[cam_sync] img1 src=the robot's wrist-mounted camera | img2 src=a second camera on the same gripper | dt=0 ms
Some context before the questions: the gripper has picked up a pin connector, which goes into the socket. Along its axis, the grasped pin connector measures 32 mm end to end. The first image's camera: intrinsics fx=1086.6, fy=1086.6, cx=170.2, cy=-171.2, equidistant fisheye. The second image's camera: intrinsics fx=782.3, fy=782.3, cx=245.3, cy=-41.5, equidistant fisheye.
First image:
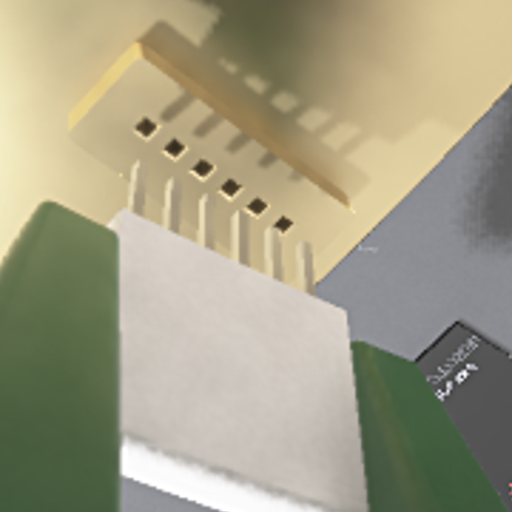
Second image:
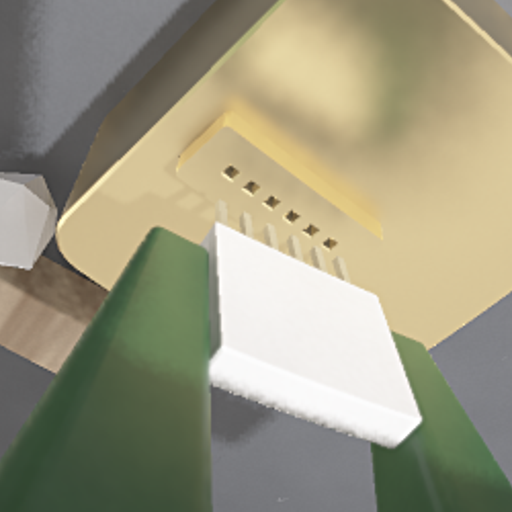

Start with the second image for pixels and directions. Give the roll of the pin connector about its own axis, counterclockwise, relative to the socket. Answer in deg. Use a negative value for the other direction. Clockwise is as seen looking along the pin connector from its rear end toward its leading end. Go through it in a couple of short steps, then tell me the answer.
Across its leading end, its midline runs from (216, 202) to (341, 261)
Matched to the socket, that would run from (224, 193) to (333, 270)
So it's rolled about 10° counterclockwise
Final answer: 10
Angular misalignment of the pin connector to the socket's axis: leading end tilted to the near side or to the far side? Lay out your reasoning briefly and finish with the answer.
Leading end at (280, 233)
30 mm back along its center line: (312, 393)
If it were straight, that would be at (269, 424)
The difference has a component of 27.9 px to the near side
At about 6.13 px/mm, that's 27.9 / 6.13 = 4.6 mm
Its rear end leans asin(4.6 / 30) = 9° that way, so its leading end points to the far side
Final answer: Far side
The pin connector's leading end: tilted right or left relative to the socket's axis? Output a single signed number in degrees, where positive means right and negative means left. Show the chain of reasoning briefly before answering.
Leading end at (280, 233)
30 mm back along its center line: (312, 393)
If it were straight, that would be at (269, 424)
The difference has a component of 40.0 px right
At about 10.65 px/mm, that's 40.0 / 10.65 = 3.8 mm
Its rear end leans asin(3.8 / 30) = 7° that way, so its leading end points left
Final answer: -7
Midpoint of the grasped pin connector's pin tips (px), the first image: (223, 207)
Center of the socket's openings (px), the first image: (217, 179)
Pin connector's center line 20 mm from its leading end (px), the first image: (222, 370)
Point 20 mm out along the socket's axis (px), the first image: (248, 302)
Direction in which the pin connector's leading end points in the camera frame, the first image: [0.04, -0.34, 0.94]
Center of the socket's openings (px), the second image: (282, 210)
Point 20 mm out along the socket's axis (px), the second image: (276, 319)
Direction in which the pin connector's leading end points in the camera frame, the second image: [-0.06, -0.19, 0.98]
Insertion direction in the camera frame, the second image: [0.07, -0.34, 0.94]
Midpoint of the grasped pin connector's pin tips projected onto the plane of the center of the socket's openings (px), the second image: (281, 209)
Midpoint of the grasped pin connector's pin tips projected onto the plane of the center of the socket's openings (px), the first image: (217, 181)
